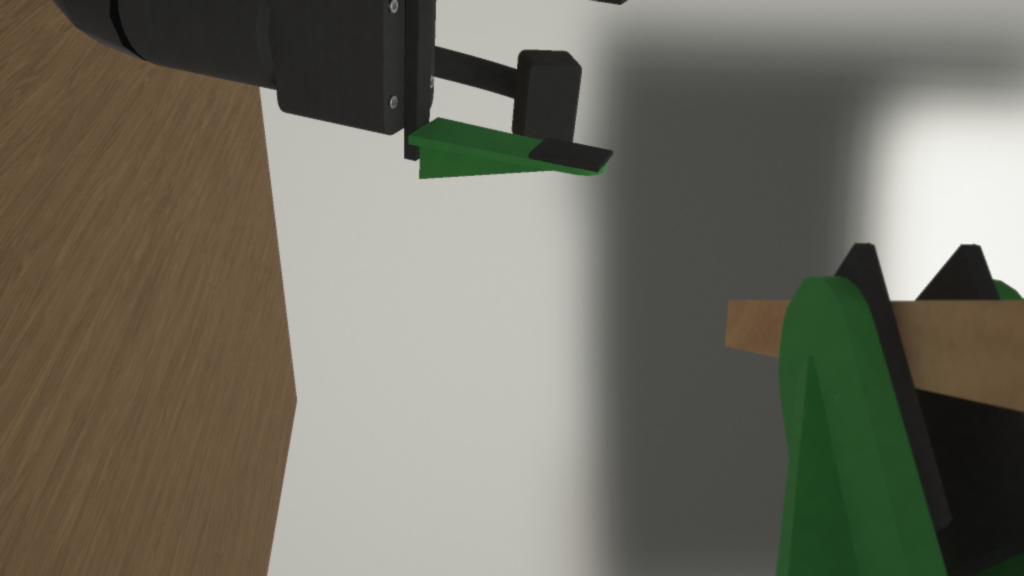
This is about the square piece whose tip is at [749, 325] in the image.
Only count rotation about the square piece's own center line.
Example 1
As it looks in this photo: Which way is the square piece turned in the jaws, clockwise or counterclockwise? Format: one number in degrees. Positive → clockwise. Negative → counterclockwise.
5
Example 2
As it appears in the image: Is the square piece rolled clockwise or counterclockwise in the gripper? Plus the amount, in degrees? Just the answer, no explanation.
5° clockwise
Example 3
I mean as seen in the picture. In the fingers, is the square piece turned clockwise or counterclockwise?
Clockwise
